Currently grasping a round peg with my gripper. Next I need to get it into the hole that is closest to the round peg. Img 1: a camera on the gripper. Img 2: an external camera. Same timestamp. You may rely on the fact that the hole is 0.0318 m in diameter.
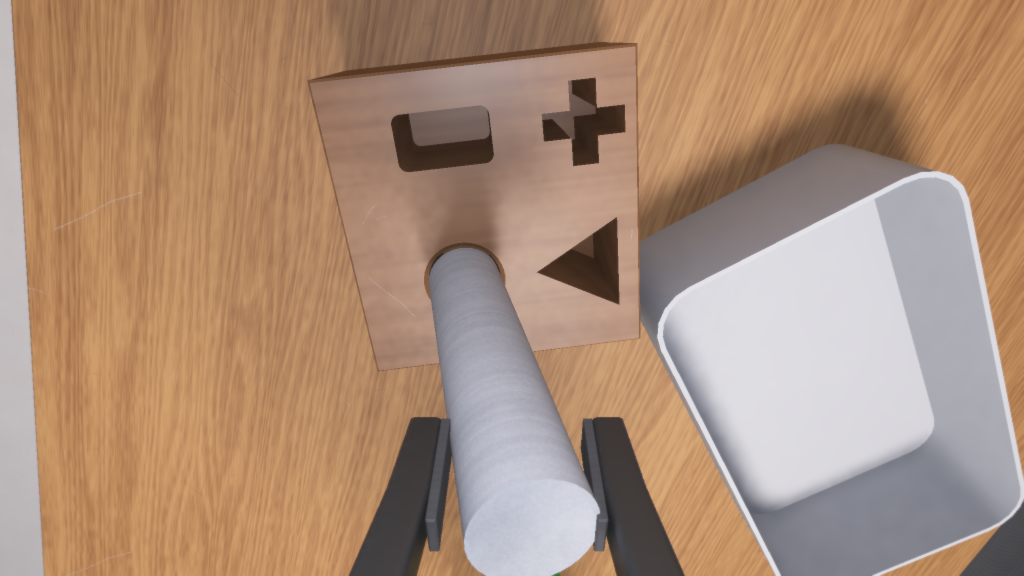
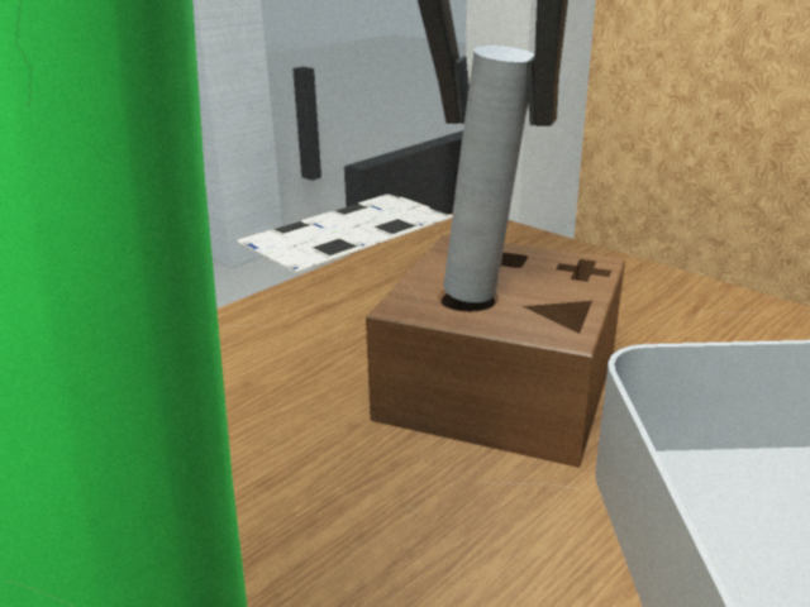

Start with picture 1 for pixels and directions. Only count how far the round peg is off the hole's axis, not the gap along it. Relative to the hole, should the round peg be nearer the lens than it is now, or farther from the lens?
Farther
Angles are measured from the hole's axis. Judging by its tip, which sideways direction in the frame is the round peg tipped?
Left
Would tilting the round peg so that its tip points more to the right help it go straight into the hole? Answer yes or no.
yes
